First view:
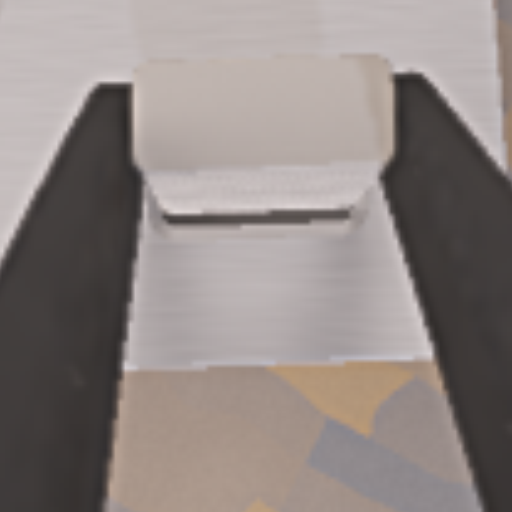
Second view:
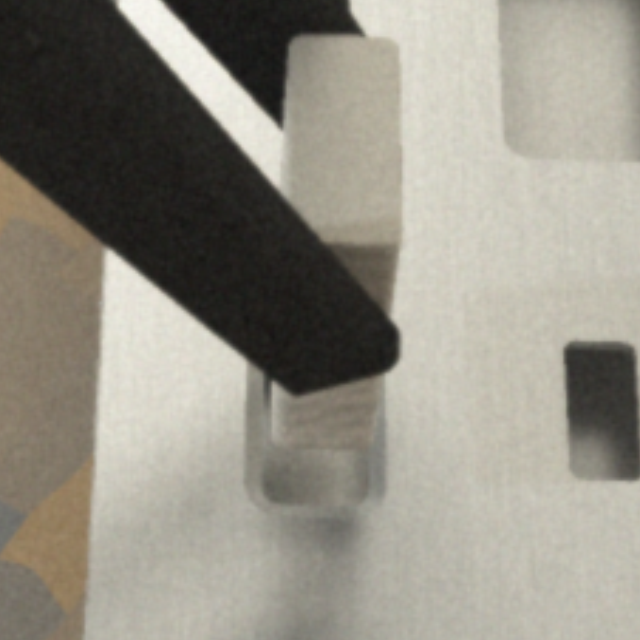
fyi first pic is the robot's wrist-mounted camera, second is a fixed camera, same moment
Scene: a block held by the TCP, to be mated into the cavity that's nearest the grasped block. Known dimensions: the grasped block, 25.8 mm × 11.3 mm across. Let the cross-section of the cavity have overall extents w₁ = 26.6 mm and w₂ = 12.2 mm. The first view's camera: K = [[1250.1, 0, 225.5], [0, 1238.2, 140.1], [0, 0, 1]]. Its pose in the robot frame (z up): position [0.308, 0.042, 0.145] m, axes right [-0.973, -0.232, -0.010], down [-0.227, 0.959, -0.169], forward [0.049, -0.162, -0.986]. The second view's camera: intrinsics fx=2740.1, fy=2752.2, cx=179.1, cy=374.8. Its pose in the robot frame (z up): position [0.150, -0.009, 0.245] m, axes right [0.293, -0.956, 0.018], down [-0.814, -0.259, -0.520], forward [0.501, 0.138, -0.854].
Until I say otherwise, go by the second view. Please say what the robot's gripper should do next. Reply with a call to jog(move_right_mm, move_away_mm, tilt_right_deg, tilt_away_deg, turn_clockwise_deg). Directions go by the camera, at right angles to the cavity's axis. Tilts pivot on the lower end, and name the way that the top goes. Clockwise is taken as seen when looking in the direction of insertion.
jog(-0.2, 0.0, 0, 0, 0)
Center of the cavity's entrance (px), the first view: (257, 180)
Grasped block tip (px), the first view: (258, 168)
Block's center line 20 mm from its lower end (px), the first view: (260, 144)
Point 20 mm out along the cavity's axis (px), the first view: (259, 158)
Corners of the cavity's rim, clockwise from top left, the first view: (159, 141), (350, 134), (355, 220), (162, 227)
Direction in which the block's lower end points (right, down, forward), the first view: [0.01, 0.16, 0.99]
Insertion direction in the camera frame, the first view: [0.01, 0.17, 0.99]
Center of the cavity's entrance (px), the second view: (315, 400)
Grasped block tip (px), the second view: (322, 350)
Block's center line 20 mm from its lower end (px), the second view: (333, 250)
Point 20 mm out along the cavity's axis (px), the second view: (326, 306)
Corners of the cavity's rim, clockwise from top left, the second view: (264, 301), (367, 304), (369, 503), (261, 500)
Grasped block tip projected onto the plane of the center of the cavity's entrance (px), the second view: (317, 400)
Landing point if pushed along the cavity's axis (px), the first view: (256, 179)
